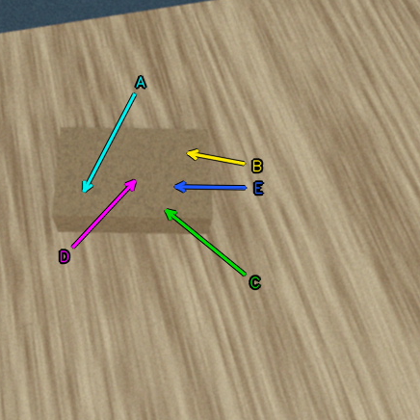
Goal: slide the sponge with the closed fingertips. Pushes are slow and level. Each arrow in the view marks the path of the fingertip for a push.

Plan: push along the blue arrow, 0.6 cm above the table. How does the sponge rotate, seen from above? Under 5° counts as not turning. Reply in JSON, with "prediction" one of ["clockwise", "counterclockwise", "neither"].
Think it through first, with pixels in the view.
The push goes from (244, 187) to (176, 186).
In the view, it goes mostly left.
The center of mass is at (133, 180). Projected to the push's height, it's at (133, 185).
The push's line passes through the center of mass.
Pushing left, through the center of mass, slides it with almost no turn.
Answer: {"prediction": "neither"}
